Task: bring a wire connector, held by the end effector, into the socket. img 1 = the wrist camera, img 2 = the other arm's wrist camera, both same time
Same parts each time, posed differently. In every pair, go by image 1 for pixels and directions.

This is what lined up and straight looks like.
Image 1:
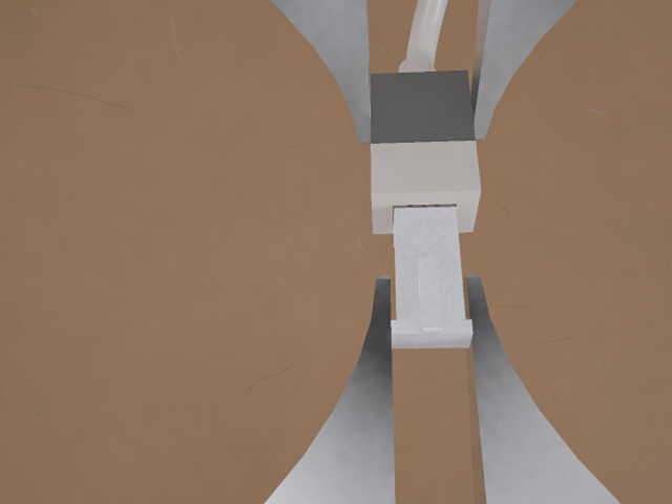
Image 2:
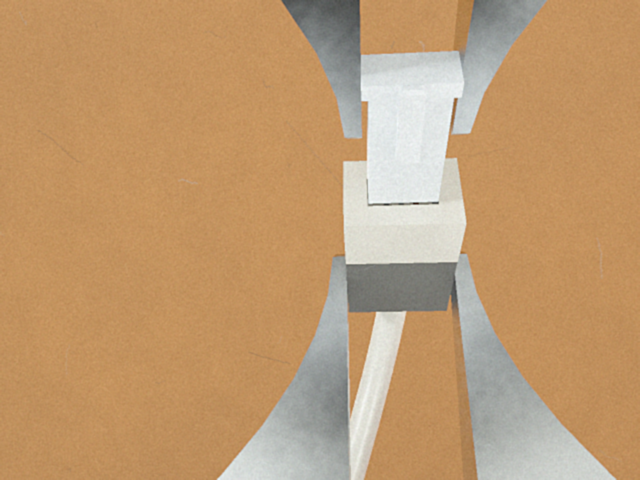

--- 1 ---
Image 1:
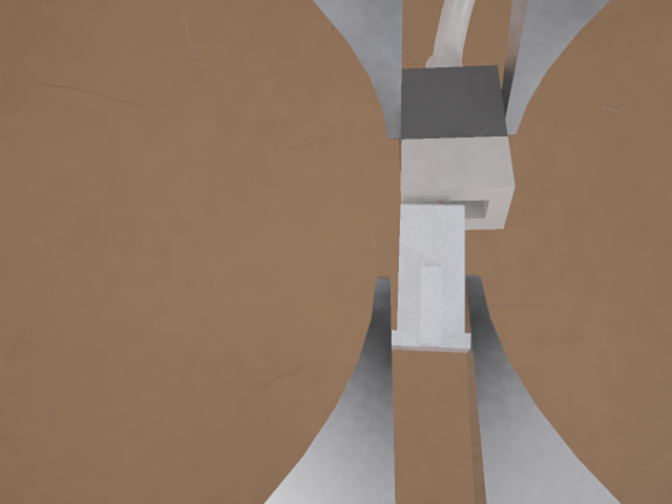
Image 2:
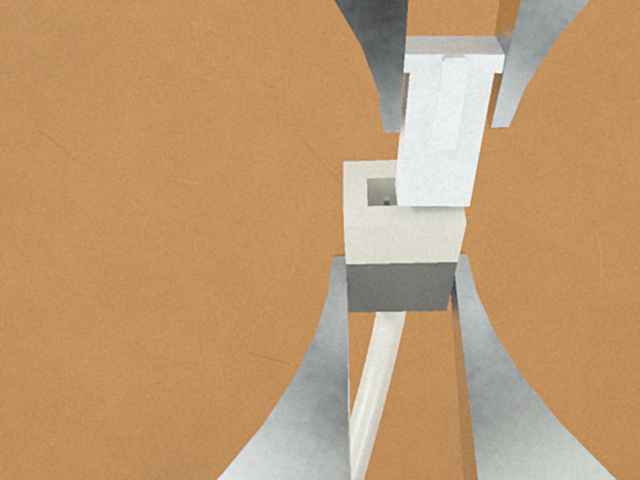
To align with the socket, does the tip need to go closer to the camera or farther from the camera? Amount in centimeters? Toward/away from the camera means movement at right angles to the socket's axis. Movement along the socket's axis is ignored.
Farther, 0.2 cm
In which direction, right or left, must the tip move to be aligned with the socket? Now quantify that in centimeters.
Right, 0.3 cm
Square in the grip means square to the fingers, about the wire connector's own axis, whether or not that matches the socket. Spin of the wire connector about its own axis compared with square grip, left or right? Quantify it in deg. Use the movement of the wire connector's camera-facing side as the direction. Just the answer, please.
0°
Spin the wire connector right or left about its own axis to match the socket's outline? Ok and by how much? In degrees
0°
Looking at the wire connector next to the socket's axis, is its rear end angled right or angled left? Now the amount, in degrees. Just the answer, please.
Left, 5°
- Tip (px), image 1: x=431, y=208
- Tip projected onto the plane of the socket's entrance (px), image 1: x=431, y=203
